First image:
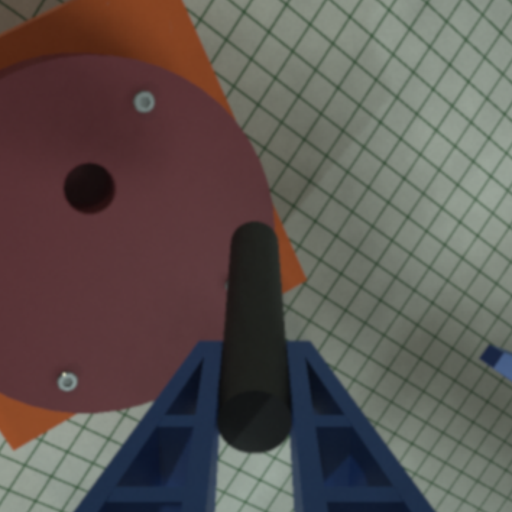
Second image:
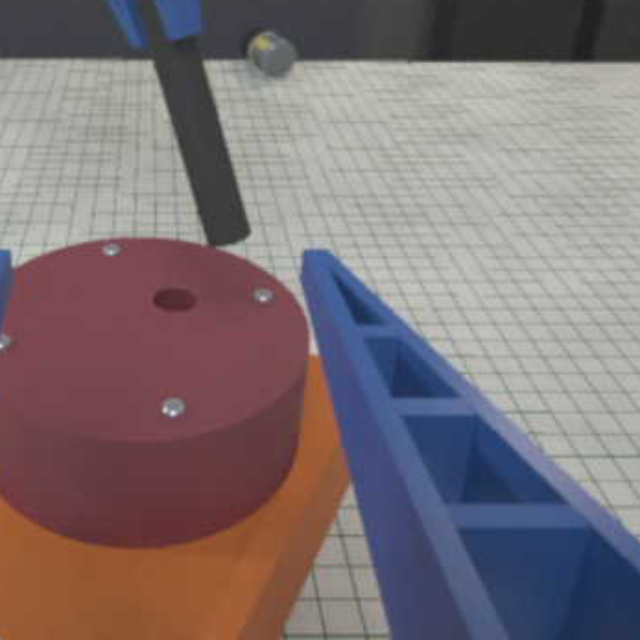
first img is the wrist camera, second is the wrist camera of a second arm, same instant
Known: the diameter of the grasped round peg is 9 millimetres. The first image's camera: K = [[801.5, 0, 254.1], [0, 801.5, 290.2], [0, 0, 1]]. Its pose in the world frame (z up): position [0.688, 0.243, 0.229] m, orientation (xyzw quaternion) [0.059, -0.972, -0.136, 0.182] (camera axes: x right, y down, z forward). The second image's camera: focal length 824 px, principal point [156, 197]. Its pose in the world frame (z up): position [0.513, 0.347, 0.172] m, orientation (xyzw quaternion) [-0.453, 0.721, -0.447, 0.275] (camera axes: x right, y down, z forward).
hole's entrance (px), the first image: [89, 188]
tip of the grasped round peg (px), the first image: [254, 244]
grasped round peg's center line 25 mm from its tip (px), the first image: [254, 301]
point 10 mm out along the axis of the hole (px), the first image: [97, 197]
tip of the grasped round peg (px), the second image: [229, 237]
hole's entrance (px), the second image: [175, 298]
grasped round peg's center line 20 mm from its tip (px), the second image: [201, 142]
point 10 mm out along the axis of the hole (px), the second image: [176, 263]
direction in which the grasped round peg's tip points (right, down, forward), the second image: [0.29, 0.93, 0.24]
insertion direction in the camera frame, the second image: [-0.01, 0.89, 0.45]
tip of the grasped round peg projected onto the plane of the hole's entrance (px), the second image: [222, 363]
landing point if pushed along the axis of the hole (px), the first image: [207, 211]
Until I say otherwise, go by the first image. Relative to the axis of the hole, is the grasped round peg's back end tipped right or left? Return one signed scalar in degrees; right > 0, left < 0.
-19.6
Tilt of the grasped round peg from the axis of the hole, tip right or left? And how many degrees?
19.6 degrees right
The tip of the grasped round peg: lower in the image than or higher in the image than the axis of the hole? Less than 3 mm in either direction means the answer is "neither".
lower
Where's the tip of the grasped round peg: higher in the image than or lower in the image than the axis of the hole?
lower
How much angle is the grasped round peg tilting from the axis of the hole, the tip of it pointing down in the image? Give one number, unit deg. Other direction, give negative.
-7.0
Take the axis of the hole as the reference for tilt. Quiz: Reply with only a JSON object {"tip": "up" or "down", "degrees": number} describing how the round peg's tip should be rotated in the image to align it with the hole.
{"tip": "down", "degrees": 7.0}
